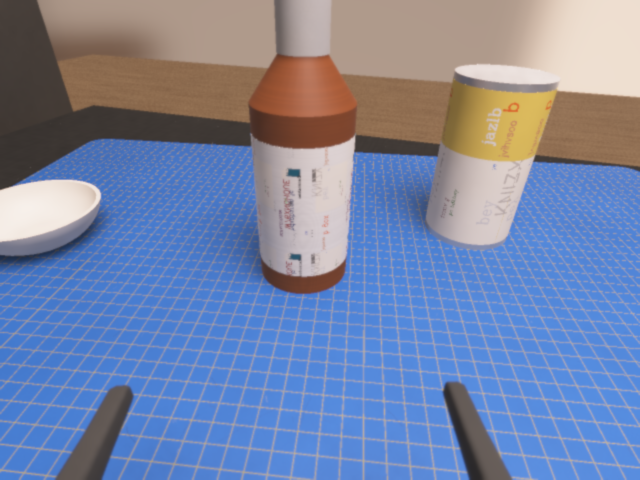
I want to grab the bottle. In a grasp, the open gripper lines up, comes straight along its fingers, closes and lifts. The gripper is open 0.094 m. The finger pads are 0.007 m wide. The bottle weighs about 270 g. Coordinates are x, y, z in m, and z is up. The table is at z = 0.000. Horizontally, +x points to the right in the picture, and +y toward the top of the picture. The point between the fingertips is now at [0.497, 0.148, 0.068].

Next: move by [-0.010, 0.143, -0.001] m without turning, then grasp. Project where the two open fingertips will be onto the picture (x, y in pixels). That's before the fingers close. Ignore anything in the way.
[211, 185] and [365, 186]

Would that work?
Yes

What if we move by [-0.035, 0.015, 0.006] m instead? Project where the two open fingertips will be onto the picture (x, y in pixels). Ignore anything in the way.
[36, 336] and [328, 333]

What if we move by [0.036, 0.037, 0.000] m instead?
[266, 306] and [510, 305]
